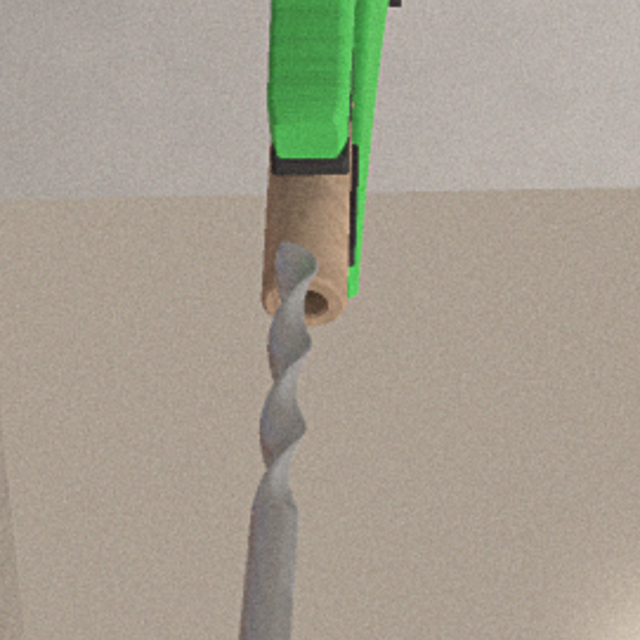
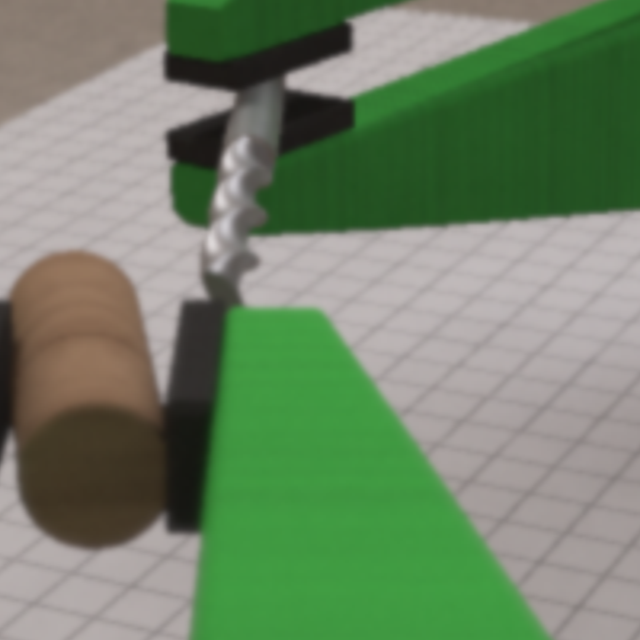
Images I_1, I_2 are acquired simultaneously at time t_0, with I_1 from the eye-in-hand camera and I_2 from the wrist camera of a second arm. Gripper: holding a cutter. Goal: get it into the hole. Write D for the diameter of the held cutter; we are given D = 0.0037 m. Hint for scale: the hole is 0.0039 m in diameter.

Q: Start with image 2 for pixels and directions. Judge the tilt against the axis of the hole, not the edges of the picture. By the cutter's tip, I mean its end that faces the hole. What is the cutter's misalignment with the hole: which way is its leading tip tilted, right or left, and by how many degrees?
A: Left, 9.0 degrees

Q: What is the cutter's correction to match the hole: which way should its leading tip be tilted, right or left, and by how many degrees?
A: Right, 9.0 degrees

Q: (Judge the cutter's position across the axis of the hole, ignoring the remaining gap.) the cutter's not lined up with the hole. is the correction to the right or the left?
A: to the left

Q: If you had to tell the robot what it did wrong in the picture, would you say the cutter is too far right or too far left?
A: I'd say it's too far right.

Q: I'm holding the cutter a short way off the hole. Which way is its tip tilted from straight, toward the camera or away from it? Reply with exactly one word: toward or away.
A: toward

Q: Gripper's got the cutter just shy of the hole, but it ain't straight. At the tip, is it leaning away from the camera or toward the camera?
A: Toward

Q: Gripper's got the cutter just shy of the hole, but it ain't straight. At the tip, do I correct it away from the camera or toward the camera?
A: Away
